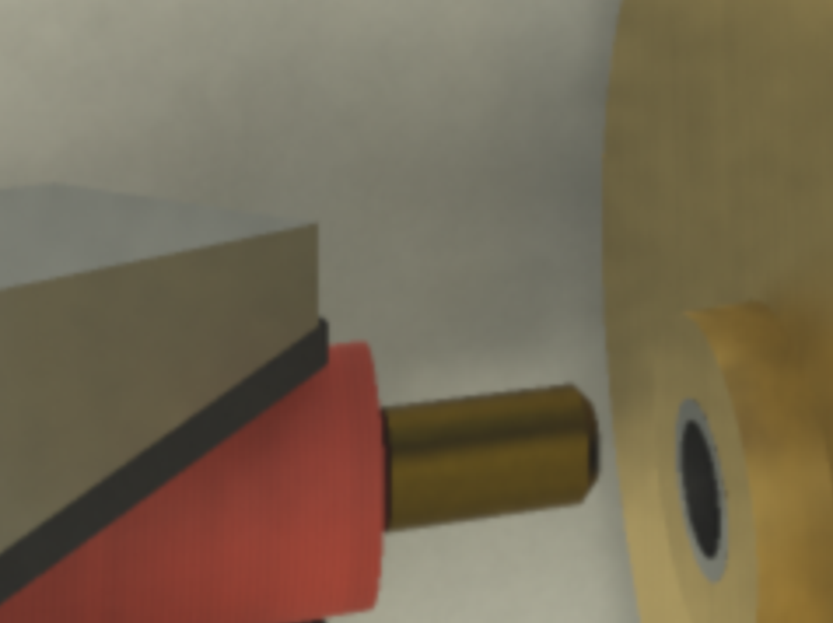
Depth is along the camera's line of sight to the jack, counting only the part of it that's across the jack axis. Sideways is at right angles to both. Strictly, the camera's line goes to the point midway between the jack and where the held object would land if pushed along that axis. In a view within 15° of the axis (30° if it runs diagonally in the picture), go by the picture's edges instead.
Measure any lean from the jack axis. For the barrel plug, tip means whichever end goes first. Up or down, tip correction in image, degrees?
Up 3°
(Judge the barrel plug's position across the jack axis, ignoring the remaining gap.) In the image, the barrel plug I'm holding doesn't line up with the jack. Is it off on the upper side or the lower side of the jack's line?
upper
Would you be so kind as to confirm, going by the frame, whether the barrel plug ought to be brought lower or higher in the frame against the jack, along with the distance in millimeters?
Lower, 3.0 mm
